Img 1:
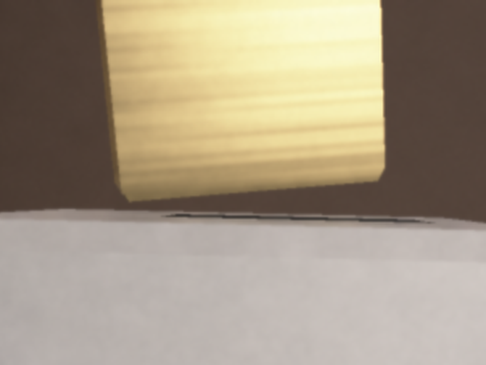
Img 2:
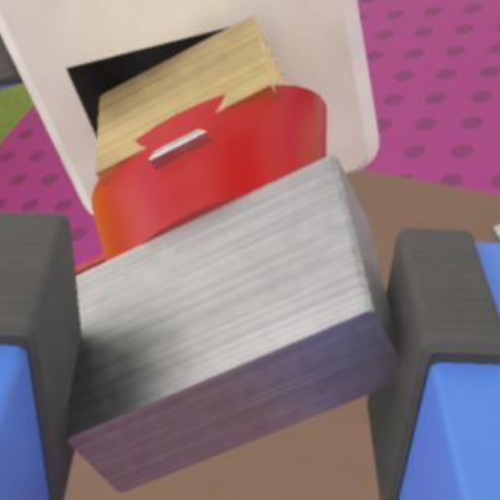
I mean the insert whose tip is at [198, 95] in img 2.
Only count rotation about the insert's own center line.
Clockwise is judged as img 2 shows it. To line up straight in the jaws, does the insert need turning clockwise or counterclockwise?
clockwise
